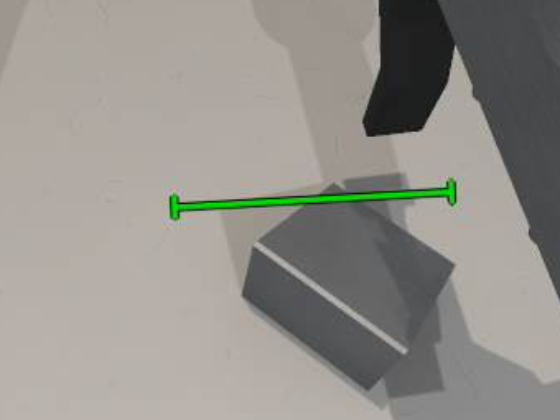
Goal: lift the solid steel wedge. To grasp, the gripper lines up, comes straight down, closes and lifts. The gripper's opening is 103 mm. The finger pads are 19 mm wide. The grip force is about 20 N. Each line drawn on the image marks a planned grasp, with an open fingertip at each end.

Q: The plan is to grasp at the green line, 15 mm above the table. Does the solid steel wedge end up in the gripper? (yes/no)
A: no
